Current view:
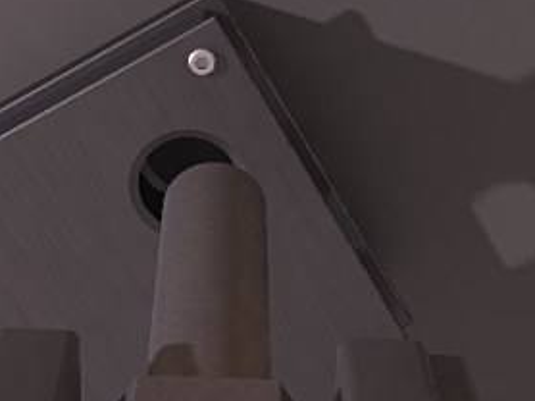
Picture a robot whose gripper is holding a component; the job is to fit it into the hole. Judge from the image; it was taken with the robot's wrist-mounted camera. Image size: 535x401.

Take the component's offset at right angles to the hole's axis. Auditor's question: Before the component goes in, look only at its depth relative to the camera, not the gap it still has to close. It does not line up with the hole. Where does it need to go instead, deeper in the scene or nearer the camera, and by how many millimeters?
Deeper in the scene, 9.3 mm
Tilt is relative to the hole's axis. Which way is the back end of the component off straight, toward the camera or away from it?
Away from the camera, by 7°.
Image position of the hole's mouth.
(188,186)
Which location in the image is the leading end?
(215,201)
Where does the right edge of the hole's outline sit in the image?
(238,188)
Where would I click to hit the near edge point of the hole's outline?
(190,138)
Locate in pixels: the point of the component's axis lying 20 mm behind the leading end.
(212,272)
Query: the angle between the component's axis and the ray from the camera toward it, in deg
29
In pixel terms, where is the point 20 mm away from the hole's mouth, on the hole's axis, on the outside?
(184,232)
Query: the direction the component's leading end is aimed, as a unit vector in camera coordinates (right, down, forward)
[0.02, -0.41, 0.91]
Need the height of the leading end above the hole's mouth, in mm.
29.2
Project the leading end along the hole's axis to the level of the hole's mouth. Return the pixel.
(216,136)
